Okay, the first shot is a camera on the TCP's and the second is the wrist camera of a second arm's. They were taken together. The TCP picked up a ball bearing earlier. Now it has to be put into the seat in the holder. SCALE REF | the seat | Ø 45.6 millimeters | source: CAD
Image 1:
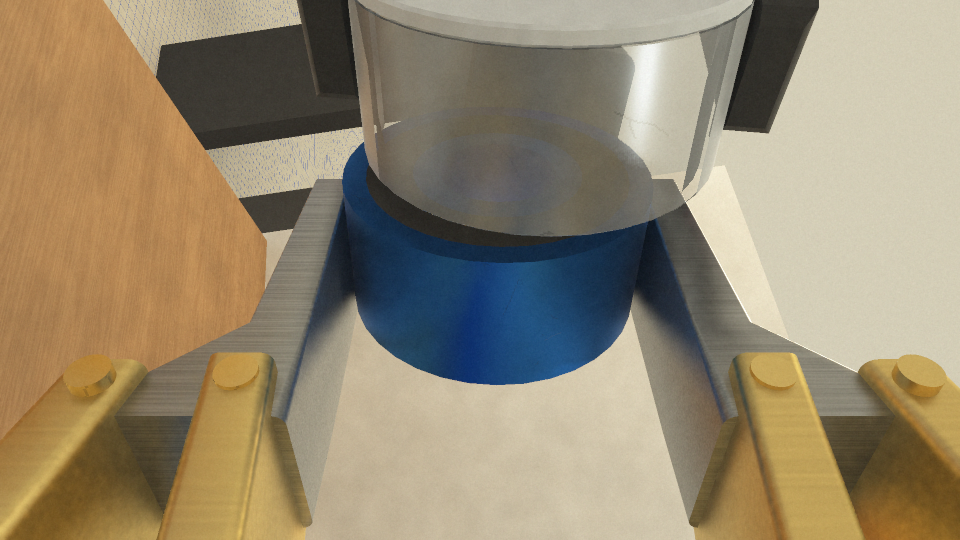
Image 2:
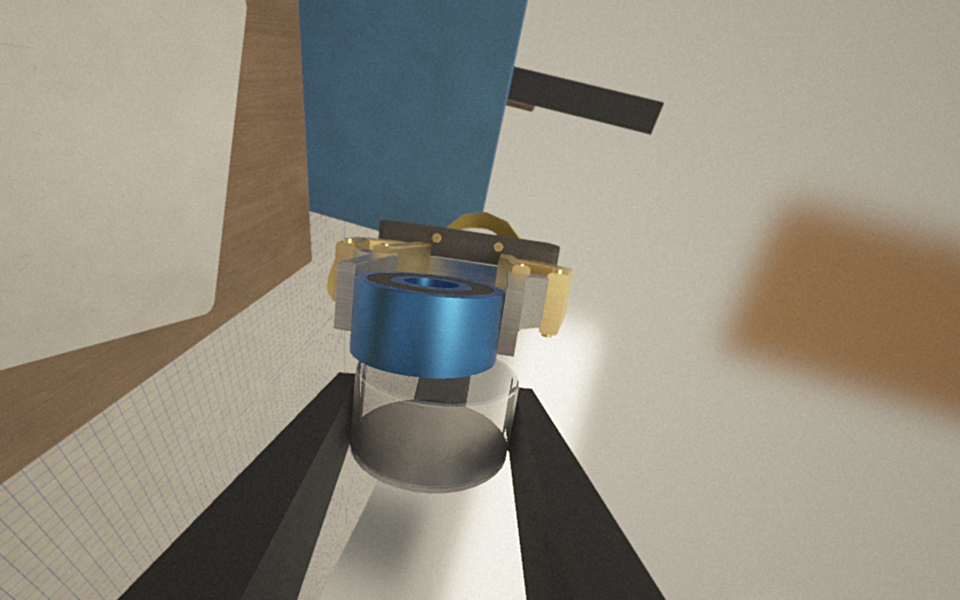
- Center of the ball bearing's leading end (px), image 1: [497, 171]
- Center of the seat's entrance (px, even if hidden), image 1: [537, 137]
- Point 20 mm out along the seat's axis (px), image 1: [530, 248]
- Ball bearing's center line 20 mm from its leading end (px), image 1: [493, 278]
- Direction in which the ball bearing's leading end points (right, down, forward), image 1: [0.02, -0.80, -0.61]
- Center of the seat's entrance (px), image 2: [440, 368]
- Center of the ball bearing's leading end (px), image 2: [424, 350]
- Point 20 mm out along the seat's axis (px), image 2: [448, 305]
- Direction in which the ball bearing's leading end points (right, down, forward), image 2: [-0.13, 0.98, 0.17]
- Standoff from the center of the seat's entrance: 4.3 mm
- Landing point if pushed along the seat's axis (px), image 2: [423, 363]
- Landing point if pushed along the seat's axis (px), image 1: [498, 145]

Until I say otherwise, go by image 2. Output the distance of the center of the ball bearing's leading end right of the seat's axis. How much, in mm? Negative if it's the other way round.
-5.3

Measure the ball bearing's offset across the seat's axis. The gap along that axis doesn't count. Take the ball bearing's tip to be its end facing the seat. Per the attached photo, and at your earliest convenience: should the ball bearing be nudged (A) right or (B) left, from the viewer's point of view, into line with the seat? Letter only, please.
A

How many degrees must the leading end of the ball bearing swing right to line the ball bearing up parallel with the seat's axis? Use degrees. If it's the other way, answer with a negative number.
-0.8

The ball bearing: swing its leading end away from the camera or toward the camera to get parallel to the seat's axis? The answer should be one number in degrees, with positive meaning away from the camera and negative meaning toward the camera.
1.5

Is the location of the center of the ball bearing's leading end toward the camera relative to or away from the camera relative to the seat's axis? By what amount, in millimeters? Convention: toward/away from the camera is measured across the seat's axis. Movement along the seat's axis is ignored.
Away, 2.9 mm

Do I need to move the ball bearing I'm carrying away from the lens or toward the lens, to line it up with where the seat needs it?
I need to move it toward the lens.

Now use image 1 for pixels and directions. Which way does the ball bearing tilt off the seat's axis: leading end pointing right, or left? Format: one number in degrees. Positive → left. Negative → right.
-0.9
